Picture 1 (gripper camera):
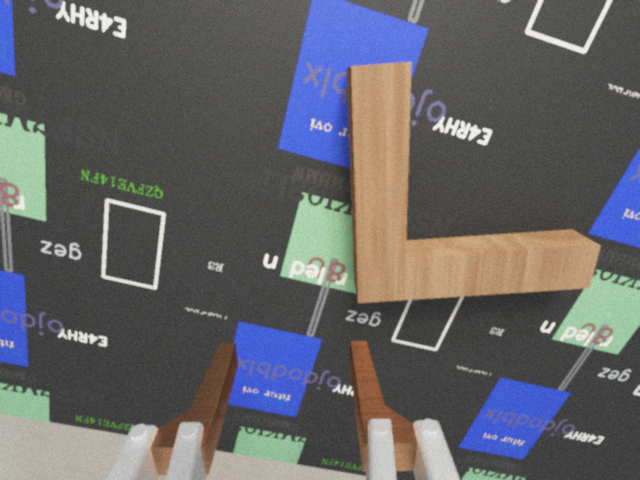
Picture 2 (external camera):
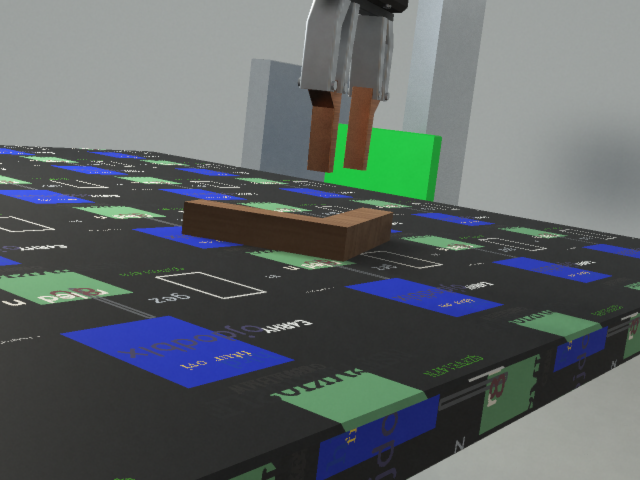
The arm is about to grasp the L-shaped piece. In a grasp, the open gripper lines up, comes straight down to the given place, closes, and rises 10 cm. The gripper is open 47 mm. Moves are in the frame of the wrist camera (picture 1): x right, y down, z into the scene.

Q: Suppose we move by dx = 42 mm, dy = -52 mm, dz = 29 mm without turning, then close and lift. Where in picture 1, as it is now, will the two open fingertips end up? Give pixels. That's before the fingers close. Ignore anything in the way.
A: (335, 231) and (429, 229)

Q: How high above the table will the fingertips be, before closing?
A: 10 mm

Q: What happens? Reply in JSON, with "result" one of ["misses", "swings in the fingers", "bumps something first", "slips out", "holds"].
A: {"result": "holds"}
